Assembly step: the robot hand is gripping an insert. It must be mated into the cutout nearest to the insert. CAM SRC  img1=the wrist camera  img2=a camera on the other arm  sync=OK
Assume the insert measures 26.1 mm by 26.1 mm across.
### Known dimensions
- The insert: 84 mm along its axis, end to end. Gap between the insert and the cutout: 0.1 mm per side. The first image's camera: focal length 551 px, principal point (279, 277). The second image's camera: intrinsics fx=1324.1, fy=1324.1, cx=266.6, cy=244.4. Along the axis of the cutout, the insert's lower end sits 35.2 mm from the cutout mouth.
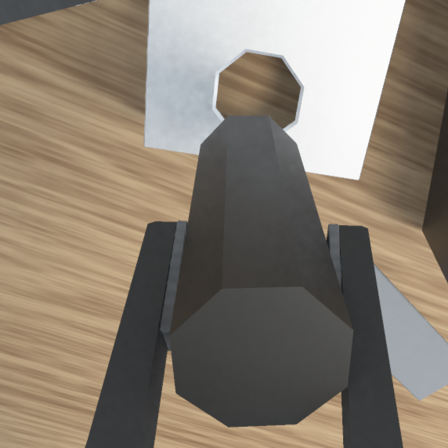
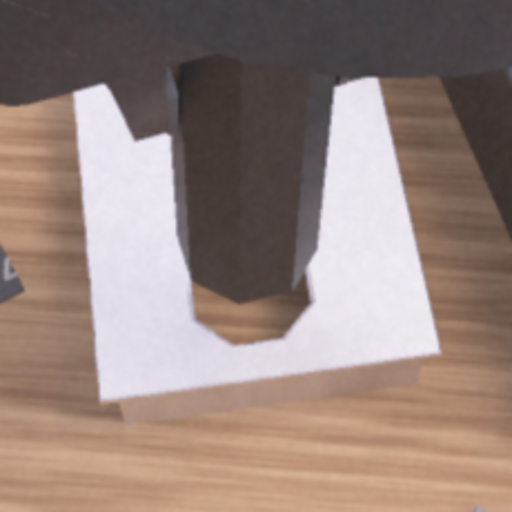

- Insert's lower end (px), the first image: (249, 163)
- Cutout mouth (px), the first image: (257, 98)
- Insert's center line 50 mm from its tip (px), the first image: (255, 250)
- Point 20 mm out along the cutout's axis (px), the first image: (256, 116)
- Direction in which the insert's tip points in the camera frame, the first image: [-0.07, -0.52, 0.85]
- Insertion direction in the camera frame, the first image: [-0.01, -0.54, 0.84]
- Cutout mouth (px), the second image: (249, 287)
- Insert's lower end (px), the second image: (247, 242)
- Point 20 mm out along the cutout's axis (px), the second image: (245, 243)
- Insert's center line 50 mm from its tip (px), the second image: (250, 85)
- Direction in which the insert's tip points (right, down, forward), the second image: [-0.02, 0.52, 0.85]
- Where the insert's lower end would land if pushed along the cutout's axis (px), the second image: (254, 321)
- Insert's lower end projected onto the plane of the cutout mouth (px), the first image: (253, 124)

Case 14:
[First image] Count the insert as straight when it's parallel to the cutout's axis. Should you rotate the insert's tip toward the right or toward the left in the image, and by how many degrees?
Toward the right, 3°

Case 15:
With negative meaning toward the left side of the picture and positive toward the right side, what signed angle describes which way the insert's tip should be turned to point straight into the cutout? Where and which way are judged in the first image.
+3°

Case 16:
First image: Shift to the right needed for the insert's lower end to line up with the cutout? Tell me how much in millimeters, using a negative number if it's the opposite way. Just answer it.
0.6

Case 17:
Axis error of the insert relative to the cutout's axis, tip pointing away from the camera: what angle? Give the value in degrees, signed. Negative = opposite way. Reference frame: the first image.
1

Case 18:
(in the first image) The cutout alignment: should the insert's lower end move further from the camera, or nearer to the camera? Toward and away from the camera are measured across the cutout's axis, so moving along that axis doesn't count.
Nearer

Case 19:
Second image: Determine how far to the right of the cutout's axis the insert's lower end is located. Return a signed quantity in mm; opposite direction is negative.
0.3
